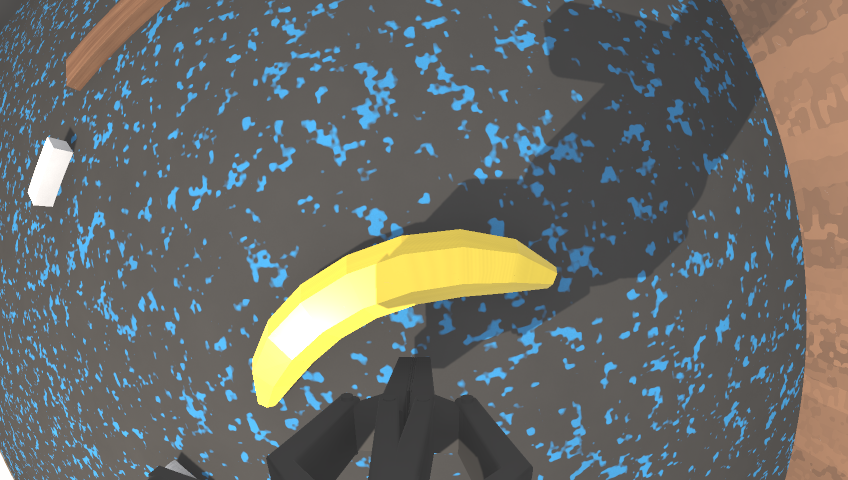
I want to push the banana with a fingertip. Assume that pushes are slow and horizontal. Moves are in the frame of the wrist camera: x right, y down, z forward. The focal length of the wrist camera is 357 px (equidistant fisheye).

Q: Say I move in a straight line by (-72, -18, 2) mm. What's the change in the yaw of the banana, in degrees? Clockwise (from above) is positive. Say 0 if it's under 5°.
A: 21

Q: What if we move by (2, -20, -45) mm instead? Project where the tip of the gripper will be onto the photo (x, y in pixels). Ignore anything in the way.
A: (416, 367)

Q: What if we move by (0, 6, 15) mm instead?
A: (415, 373)
